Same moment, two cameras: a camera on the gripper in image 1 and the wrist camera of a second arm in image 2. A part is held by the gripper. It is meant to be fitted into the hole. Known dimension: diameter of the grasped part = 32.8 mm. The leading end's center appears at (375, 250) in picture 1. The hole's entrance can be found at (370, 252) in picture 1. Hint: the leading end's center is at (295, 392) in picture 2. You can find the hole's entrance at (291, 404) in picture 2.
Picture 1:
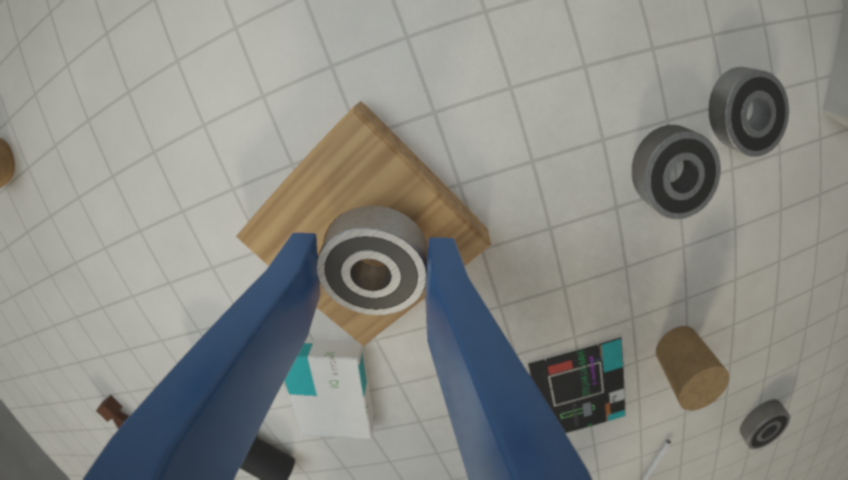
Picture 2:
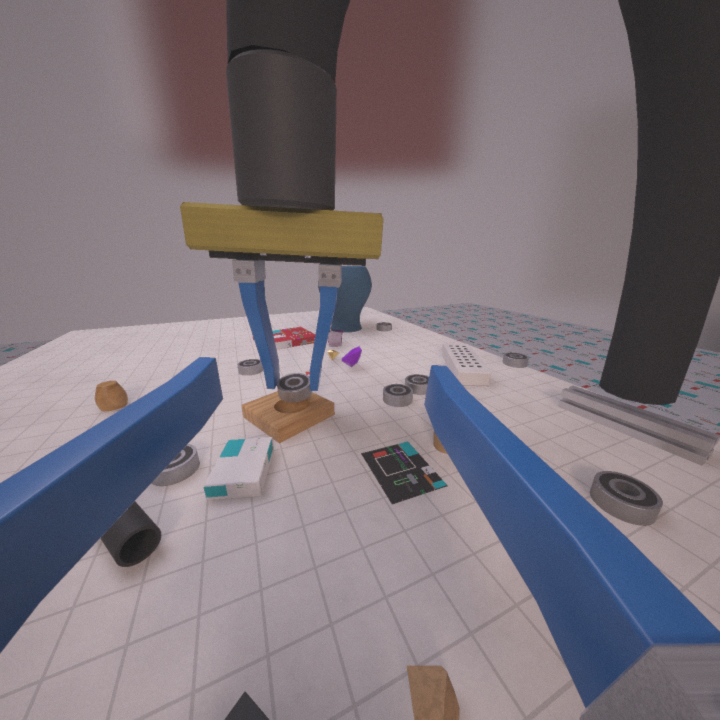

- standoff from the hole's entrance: 10.3 mm
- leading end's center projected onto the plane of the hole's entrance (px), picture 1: (379, 237)

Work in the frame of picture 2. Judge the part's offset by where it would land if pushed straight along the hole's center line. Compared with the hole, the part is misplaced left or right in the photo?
Right

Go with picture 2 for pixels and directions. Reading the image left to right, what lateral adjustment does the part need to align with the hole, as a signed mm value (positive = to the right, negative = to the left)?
-4.4 mm

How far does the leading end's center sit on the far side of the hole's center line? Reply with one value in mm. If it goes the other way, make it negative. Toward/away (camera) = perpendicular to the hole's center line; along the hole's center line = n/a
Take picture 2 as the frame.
5.2

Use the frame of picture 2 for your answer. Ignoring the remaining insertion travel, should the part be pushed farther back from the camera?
No.
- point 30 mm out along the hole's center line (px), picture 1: (356, 300)

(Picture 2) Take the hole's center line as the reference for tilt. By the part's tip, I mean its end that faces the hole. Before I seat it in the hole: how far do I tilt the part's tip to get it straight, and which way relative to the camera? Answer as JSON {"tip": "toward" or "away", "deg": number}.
{"tip": "toward", "deg": 10}

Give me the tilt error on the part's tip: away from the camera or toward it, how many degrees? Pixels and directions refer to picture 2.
Away from the camera, 10°
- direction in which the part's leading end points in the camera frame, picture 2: [0.00, 0.87, 0.50]
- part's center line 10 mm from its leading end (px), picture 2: (294, 383)
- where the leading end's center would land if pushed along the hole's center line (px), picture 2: (296, 401)

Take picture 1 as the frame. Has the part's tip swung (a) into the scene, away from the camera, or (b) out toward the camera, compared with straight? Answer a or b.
b

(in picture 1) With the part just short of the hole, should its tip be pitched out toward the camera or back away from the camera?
Back away from the camera
